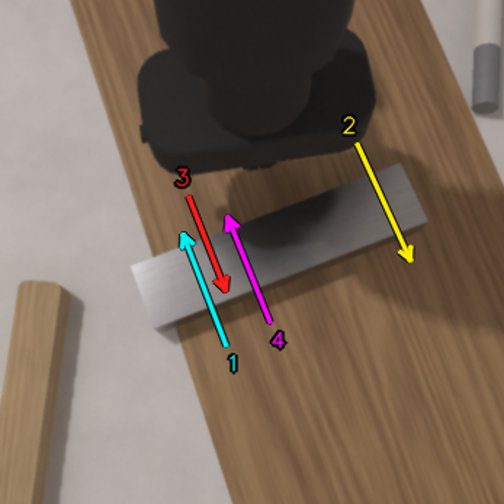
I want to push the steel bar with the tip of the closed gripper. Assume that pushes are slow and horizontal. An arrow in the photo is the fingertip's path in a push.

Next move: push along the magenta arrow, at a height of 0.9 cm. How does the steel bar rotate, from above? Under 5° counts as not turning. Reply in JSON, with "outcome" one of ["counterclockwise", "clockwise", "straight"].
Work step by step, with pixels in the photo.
The push goes from (269, 321) to (227, 217).
In the photo, it goes mostly up.
The center of mass is at (279, 248).
The push's line passes left of the center of mass.
Pushing up, left of the center of mass, turns it clockwise.
Answer: {"outcome": "clockwise"}
